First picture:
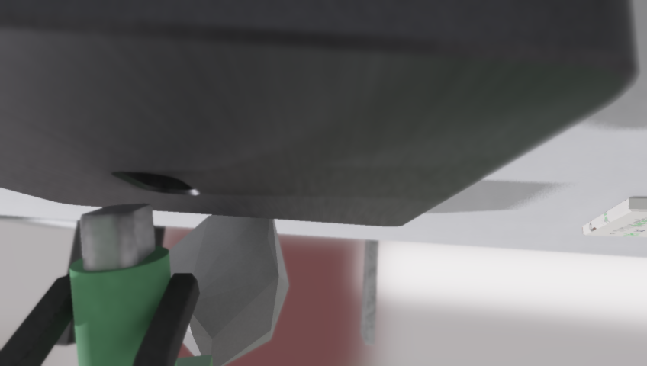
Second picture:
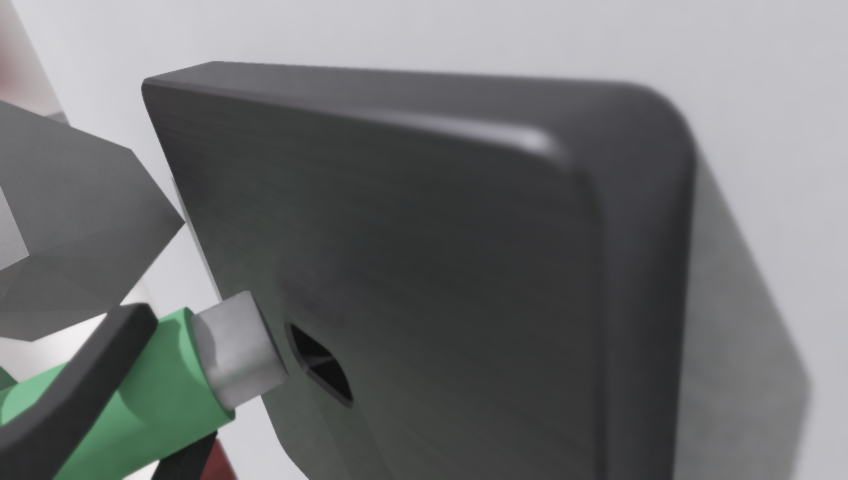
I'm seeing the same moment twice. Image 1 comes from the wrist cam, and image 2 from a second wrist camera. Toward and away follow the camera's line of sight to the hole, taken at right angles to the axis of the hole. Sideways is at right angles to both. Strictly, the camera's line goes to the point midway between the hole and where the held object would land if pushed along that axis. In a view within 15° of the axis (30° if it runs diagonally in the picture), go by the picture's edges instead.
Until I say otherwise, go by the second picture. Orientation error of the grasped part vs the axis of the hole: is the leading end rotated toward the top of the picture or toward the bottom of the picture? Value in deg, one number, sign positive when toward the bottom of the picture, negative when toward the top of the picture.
4
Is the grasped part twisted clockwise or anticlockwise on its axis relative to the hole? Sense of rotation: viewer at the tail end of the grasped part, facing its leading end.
Clockwise
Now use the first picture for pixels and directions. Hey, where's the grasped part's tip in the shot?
(118, 208)
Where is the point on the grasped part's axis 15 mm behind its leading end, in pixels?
(125, 292)
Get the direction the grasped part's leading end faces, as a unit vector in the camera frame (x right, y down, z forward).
[-0.04, -1.00, -0.07]
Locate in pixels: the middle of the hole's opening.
(159, 184)
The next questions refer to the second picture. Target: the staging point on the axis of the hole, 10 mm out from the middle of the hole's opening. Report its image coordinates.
(257, 401)
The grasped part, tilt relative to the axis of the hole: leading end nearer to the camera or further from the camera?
Nearer
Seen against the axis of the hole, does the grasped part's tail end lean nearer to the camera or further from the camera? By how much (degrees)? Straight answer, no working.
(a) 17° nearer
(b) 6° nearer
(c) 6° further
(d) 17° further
d
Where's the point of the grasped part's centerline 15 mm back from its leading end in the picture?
(165, 383)
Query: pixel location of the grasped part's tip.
(269, 332)
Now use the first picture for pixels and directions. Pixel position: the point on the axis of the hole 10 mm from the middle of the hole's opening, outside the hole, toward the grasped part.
(150, 242)
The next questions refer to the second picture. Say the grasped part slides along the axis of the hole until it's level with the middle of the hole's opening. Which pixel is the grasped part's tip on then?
(295, 317)
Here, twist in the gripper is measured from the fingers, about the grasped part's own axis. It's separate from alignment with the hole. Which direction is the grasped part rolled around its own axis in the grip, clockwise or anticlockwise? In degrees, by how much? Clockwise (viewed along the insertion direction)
Clockwise, 8°
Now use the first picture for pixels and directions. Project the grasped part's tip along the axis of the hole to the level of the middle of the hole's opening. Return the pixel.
(123, 184)
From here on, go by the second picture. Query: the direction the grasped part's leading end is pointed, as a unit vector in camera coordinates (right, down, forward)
[0.87, -0.42, 0.26]
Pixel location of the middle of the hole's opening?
(316, 363)
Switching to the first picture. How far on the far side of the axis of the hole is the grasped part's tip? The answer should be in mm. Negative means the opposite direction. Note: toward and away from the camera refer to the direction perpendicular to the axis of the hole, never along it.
5.4
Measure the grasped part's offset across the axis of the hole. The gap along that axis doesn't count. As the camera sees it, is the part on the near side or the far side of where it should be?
the far side
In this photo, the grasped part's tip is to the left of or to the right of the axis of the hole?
Left
